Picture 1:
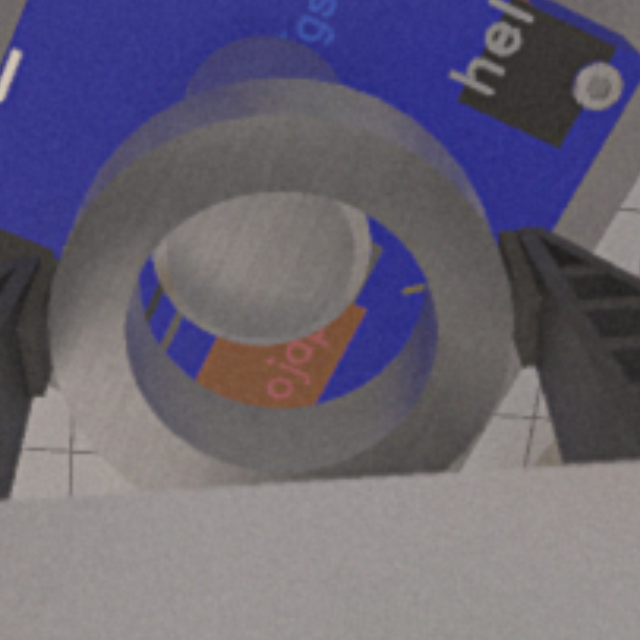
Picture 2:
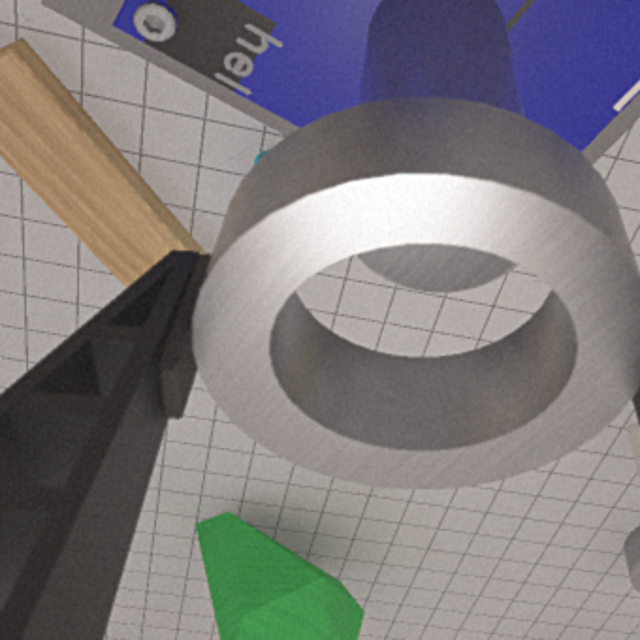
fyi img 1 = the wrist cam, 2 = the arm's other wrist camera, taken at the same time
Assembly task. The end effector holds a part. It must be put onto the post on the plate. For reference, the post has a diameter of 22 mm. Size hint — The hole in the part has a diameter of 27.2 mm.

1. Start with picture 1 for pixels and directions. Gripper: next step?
Move the part 2 mm left. Then slide it straight on.
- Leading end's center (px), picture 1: (282, 283)
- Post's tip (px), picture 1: (261, 254)
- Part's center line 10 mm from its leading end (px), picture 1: (282, 330)
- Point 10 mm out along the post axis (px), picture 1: (259, 297)
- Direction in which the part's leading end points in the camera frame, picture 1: [-0.03, -0.39, 0.92]
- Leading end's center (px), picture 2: (423, 266)
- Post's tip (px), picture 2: (442, 230)
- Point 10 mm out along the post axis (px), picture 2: (444, 297)
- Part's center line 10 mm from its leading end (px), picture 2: (423, 343)
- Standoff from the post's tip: 6 mm
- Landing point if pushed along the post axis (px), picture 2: (423, 225)
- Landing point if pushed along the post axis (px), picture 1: (282, 257)
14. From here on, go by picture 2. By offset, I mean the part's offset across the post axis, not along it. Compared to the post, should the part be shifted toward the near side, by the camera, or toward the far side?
Toward the far side, 1 mm.
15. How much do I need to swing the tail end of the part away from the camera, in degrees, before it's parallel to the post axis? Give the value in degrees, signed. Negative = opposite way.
0
